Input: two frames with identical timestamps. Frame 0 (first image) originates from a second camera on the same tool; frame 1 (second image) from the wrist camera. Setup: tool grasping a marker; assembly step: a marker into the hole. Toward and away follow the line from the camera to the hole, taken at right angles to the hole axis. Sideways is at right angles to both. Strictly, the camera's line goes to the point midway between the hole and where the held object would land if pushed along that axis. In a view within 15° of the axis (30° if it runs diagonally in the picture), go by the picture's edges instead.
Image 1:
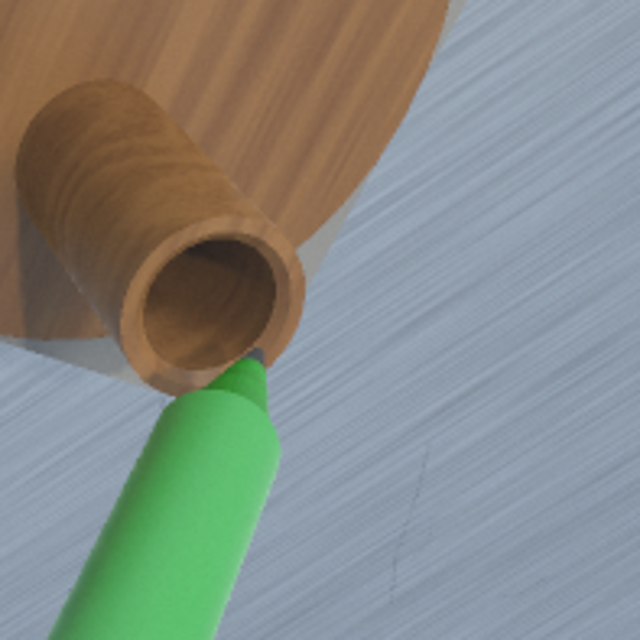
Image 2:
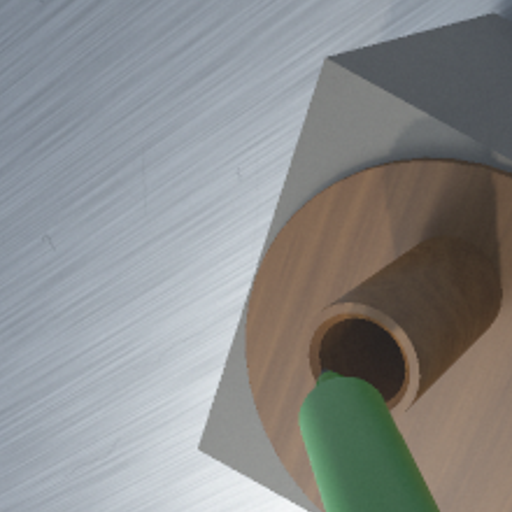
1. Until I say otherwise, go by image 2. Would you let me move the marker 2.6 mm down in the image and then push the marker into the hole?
Not yet. Swing the marker's rear end 20° up in the image and 27° away from the camera, pivoting on its leading end. Then make that move, and slide it straight in.
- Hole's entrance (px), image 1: (213, 311)
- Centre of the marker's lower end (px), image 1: (258, 352)
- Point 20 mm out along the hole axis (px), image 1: (281, 395)
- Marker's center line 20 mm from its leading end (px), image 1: (217, 444)
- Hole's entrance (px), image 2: (358, 365)
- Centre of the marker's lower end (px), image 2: (325, 372)
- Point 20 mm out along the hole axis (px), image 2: (305, 409)
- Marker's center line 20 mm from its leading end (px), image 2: (343, 416)
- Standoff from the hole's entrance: 7.9 mm
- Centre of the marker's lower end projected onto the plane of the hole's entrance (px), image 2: (345, 356)
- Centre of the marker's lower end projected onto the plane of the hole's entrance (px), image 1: (232, 320)
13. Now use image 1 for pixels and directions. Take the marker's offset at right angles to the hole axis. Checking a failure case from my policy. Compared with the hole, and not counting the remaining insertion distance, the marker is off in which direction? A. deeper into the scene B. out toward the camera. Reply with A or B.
A
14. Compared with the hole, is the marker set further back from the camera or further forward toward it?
Further back
